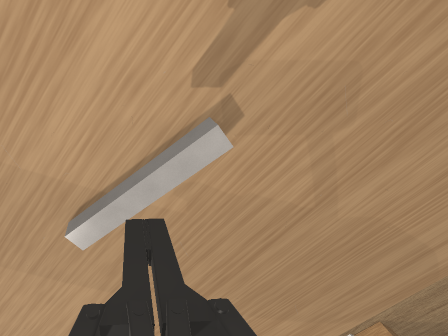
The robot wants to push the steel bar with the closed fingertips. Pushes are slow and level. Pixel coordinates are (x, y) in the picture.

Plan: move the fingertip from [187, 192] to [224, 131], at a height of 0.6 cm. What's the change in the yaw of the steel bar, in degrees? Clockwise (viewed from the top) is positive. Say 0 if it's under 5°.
-10
